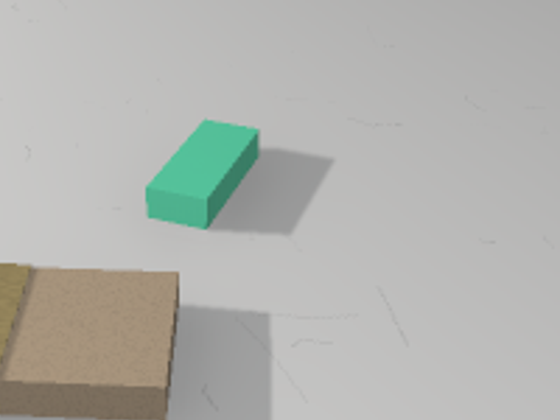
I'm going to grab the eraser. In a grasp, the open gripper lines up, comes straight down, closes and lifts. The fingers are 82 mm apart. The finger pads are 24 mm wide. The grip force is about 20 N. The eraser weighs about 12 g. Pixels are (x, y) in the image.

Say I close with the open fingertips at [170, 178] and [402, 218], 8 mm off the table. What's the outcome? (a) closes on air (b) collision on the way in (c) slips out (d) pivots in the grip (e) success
b
